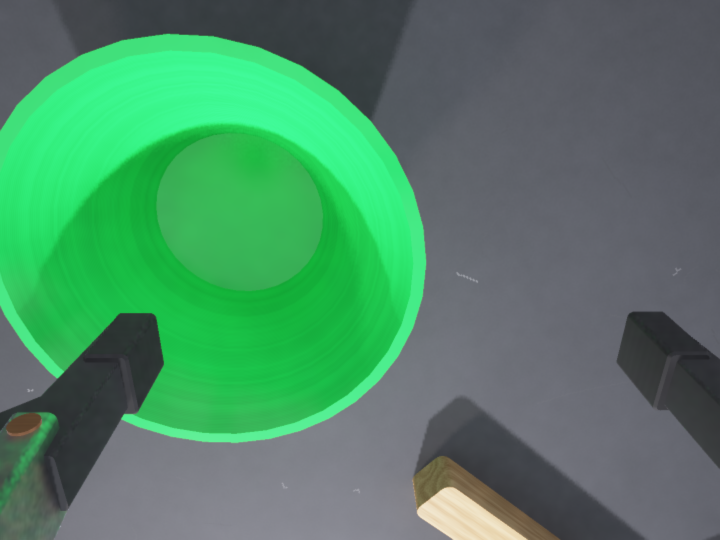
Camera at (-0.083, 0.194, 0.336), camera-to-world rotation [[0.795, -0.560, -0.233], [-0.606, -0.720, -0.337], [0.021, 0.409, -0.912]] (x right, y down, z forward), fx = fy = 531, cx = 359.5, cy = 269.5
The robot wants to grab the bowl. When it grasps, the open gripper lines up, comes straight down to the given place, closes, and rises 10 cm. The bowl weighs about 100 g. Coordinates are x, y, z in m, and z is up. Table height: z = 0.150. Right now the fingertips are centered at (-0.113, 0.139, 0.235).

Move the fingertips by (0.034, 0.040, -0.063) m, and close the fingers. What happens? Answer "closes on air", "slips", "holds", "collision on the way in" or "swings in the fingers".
collision on the way in
